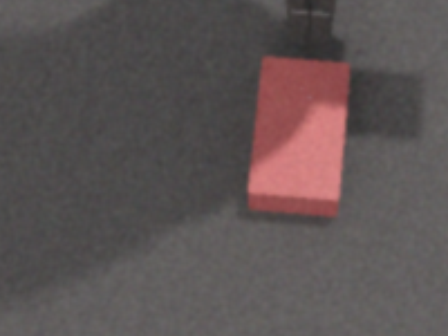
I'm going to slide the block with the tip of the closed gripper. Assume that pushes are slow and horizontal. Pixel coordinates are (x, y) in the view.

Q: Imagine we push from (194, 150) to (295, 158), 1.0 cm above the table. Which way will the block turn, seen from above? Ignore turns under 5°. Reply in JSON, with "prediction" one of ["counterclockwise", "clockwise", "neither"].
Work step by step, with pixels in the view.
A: In the view, it goes mostly right.
The center of mass is at (299, 136).
The push's line passes below the center of mass.
Pushing right, below the center of mass, turns it counterclockwise.
Answer: {"prediction": "counterclockwise"}
